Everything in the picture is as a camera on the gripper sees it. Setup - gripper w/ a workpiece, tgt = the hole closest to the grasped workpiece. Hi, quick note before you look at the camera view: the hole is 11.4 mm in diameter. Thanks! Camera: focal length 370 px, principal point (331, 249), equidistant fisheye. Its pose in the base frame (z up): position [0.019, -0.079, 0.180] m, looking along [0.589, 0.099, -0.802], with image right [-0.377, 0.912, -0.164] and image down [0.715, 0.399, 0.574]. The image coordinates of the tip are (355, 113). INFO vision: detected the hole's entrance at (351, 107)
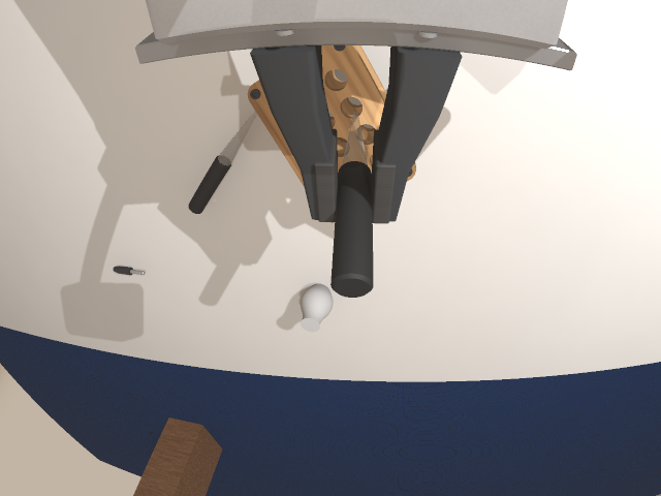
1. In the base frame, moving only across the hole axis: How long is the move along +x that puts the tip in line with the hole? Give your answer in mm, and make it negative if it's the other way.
1
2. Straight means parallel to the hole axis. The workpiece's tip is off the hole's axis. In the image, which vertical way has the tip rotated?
Up
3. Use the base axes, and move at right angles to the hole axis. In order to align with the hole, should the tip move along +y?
no
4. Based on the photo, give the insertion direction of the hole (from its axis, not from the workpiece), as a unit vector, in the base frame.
[0.00, 0.00, -1.00]
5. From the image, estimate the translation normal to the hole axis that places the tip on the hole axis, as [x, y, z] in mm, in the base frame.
[1.0, -3.0, 0.0]
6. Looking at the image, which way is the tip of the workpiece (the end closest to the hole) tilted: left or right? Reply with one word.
left
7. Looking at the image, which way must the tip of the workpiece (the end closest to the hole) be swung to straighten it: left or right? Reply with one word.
right
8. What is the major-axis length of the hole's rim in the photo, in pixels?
22 px
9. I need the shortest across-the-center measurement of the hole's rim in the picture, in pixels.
21 px
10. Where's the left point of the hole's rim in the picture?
(340, 107)
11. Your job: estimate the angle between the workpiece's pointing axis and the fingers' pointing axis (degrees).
90.0 degrees
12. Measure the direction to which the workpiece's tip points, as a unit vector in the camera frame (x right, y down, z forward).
[0.06, -0.79, 0.61]
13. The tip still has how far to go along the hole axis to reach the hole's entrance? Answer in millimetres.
Hard to tell from nearly end-on: probably 7 to 27 mm. A side view would settle it.
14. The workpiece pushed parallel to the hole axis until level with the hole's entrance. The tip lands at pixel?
(357, 108)
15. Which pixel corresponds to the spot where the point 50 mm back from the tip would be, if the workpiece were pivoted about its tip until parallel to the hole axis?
(340, 147)
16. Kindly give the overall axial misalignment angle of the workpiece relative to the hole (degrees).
17.5 degrees
